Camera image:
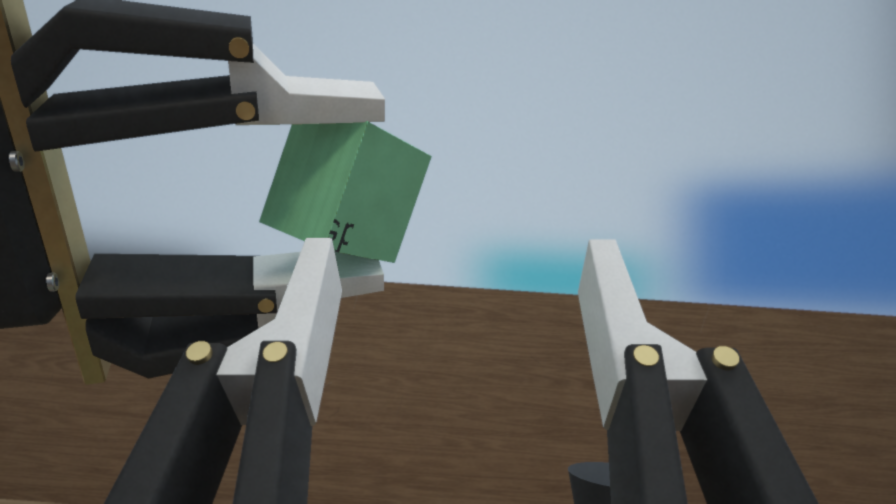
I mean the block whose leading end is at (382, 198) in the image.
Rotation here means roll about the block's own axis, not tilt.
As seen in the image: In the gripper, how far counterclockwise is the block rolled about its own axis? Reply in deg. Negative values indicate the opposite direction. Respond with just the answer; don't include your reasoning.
-30
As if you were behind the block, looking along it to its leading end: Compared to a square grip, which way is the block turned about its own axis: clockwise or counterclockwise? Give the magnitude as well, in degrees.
30° counterclockwise
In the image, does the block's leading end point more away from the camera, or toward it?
Toward
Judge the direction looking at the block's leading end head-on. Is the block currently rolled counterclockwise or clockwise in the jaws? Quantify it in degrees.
30° clockwise
